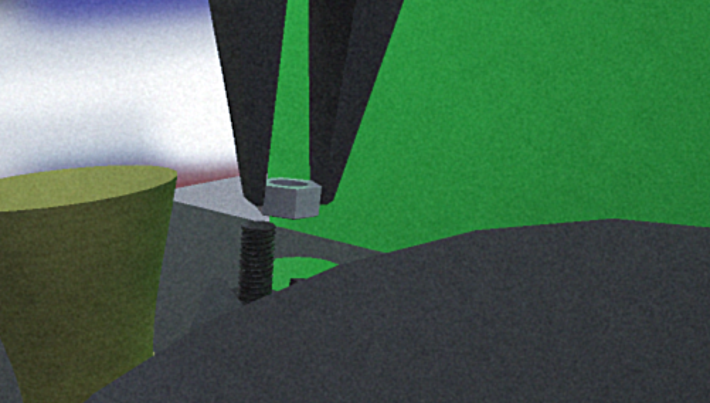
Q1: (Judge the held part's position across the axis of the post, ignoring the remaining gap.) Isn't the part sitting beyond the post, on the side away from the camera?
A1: Yes
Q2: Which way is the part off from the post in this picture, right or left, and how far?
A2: Right, 6 mm
